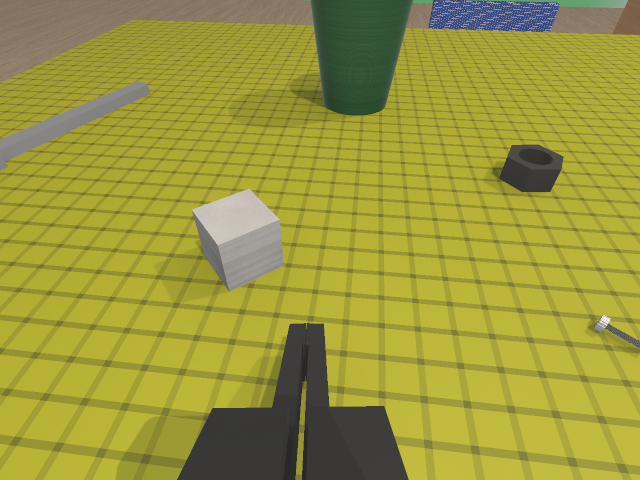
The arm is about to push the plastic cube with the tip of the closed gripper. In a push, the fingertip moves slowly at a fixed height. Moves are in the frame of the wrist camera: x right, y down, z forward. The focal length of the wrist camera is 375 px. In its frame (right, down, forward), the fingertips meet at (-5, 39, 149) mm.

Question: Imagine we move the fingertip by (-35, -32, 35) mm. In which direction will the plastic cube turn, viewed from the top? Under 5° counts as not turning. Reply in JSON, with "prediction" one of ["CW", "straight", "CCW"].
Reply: {"prediction": "CW"}
